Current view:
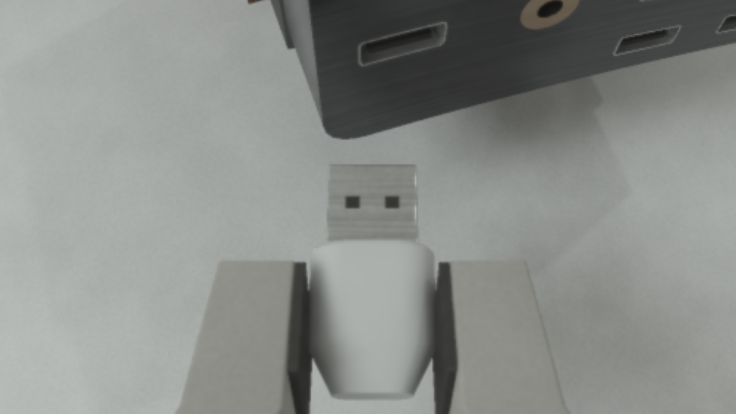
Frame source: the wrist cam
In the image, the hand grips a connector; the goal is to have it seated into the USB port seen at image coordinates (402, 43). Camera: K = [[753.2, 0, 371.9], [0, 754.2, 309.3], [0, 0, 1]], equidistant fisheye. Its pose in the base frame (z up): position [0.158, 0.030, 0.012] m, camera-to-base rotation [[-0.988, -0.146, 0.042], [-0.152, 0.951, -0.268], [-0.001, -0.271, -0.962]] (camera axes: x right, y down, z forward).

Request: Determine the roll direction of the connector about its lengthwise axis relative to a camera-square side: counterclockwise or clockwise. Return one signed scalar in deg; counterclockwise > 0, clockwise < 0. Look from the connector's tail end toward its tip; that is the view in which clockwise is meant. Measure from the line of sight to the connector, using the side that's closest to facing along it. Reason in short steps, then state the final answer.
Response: Across its tip, its midline runs from [328, 170] to [416, 170]
Square to the camera, that would run from [328, 170] to [416, 170]
So it's rolled about 0°
Answer: 0
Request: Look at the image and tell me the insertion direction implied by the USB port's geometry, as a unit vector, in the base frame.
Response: [0.46, -0.89, 0.00]
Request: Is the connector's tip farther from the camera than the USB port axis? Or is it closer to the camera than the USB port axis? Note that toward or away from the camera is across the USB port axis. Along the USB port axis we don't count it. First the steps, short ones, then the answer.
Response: Tip at [372, 170], USB port at [402, 43]
Gap along the axis ≈ 16.0 mm
Pushed straight in, it lands at [337, 78]
Its miss has a component of 8.3 px farther from the camera
Scale that way ≈ 3.69 px/mm
Offset = 8.3 / 3.69 = 2.2 mm
Answer: Farther
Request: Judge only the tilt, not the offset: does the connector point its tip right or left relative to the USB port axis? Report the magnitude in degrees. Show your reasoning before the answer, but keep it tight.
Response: Tip at [372, 170]
30 mm back along its center line: [372, 388]
If it were straight, that would be at [448, 375]
The difference has a component of 74.1 px left
At about 7.9 px/mm, that's 74.1 / 7.9 = 9.4 mm
Its tail end leans asin(9.4 / 30) = 18° that way, so its tip points right
Answer: Right, 18 degrees
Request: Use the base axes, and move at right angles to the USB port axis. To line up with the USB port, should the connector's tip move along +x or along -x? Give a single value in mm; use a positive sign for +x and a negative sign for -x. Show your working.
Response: Move right ≈ 10.7 mm, along [-0.87, -0.45, 0.21]
Move farther from the camera ≈ -2.3 mm, along [-0.19, -0.10, -0.98]
x: 10.7 × -0.87 + -2.3 × -0.19 = -8.9 mm
Answer: -8.9
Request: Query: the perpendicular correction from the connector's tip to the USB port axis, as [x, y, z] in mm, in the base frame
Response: [-8.9, -4.6, 4.4]
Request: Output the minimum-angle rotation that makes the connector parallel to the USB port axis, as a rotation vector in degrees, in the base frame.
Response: [0, 0, 19]
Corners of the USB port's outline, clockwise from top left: [360, 44], [445, 22], [442, 43], [360, 65]
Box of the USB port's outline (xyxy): [360, 22, 445, 65]
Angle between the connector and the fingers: 21 degrees
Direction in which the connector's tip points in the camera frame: [0.00, -0.96, 0.27]
